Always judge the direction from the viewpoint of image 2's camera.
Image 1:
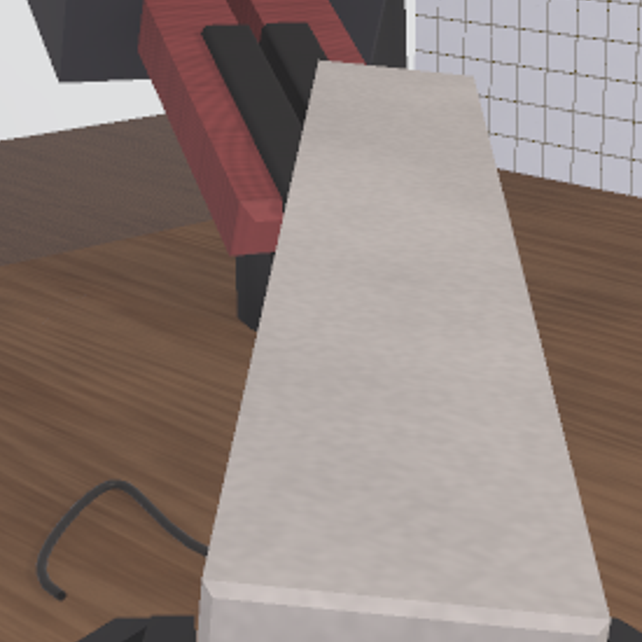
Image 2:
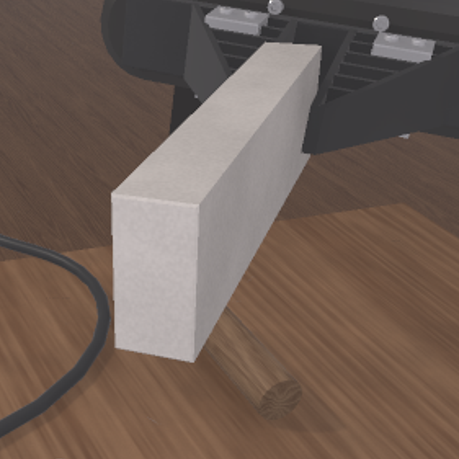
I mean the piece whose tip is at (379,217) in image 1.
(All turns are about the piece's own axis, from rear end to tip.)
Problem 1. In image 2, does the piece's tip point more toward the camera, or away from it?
Toward
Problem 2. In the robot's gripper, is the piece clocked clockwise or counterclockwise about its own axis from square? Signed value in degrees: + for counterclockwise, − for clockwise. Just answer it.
6
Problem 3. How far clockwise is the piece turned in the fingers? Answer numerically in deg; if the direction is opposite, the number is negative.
-6
